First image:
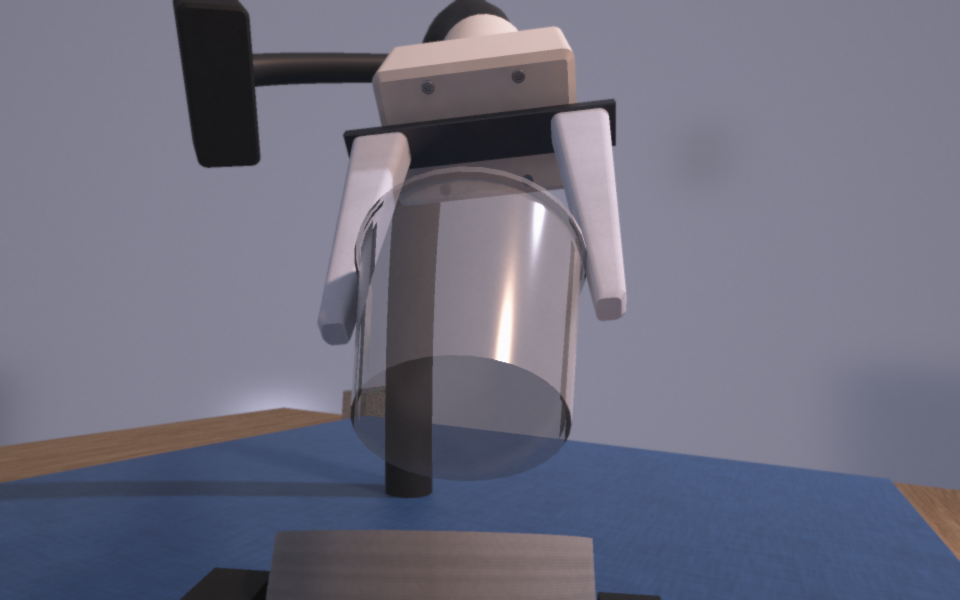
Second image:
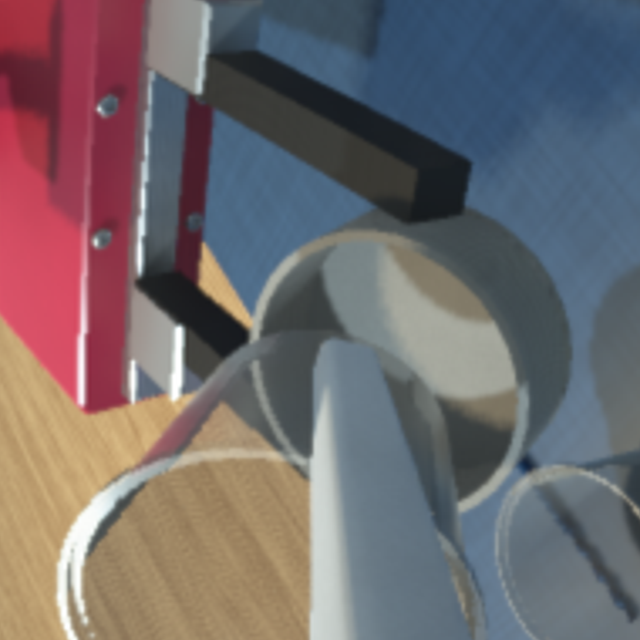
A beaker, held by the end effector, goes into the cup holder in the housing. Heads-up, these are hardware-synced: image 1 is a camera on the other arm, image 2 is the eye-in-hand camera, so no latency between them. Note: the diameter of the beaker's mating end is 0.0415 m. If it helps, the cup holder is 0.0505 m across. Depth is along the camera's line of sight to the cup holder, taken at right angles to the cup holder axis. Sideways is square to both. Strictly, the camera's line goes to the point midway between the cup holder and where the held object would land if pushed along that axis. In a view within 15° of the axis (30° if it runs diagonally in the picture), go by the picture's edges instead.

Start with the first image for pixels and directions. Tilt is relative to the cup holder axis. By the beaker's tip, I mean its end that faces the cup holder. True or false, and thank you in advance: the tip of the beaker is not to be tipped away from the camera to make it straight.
False
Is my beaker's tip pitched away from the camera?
No.
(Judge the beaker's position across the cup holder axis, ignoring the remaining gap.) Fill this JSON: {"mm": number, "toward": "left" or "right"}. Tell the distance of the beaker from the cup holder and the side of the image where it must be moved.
{"mm": 4, "toward": "left"}
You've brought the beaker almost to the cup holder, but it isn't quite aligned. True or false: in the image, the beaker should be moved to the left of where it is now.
True
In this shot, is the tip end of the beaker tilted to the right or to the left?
It's tilted to the left.
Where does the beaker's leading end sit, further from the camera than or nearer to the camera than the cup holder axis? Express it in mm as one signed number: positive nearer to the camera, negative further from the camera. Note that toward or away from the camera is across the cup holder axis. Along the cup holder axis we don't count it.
1
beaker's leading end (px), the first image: (461, 426)
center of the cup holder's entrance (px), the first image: (436, 537)
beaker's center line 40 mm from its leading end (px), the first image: (470, 282)
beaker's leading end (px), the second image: (319, 444)
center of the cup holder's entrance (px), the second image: (381, 382)
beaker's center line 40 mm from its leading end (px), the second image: (274, 604)
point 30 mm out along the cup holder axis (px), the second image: (291, 454)
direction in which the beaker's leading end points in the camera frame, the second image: [0.19, -0.45, 0.88]
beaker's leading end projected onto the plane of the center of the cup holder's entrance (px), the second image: (375, 399)
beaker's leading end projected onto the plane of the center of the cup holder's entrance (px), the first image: (457, 537)
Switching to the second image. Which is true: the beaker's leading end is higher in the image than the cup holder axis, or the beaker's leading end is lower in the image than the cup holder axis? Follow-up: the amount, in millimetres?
lower, 2 mm
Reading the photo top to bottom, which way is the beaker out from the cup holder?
Toward the bottom
